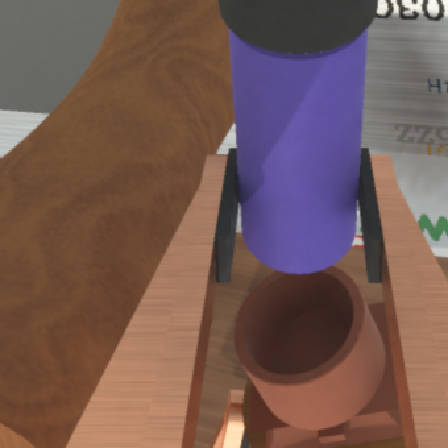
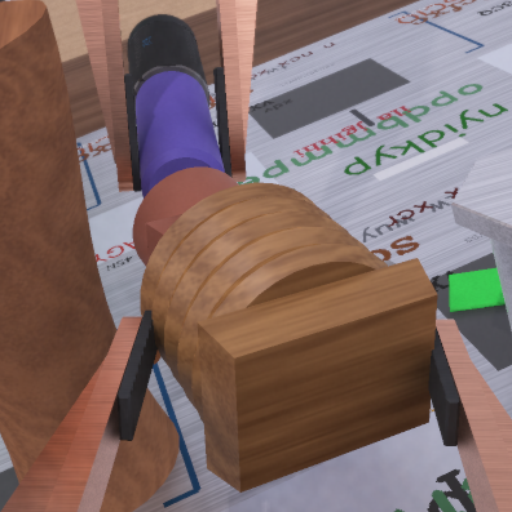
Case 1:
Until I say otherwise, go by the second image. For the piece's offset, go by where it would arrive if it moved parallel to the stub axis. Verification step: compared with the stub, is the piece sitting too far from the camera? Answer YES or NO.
NO
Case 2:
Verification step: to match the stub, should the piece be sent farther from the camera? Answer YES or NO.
YES
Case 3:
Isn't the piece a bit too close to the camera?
Yes
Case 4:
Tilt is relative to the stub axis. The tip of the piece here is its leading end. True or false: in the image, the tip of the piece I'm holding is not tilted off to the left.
False
